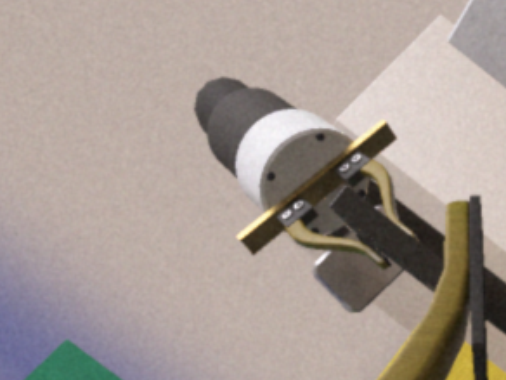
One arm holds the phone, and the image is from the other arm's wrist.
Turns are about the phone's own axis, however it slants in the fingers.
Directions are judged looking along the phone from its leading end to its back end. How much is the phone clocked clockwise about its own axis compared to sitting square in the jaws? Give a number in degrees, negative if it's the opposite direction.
-11
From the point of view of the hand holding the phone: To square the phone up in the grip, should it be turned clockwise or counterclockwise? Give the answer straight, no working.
counterclockwise
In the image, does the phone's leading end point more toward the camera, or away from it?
toward
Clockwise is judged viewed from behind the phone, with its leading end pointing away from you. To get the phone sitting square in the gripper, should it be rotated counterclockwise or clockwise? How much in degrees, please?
counterclockwise, 11 degrees
